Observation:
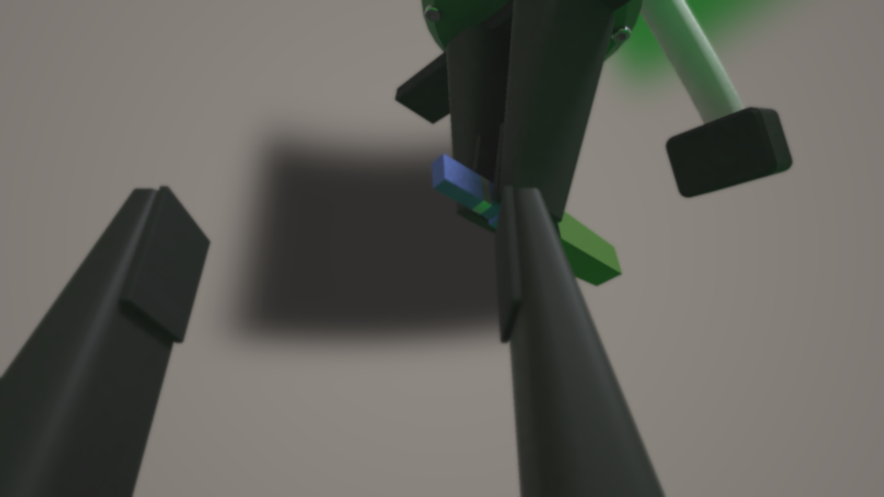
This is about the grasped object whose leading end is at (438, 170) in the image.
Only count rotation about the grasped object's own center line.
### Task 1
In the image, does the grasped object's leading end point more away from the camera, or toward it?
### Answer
toward
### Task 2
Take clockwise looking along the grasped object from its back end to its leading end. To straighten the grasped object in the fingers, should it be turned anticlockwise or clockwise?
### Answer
anticlockwise
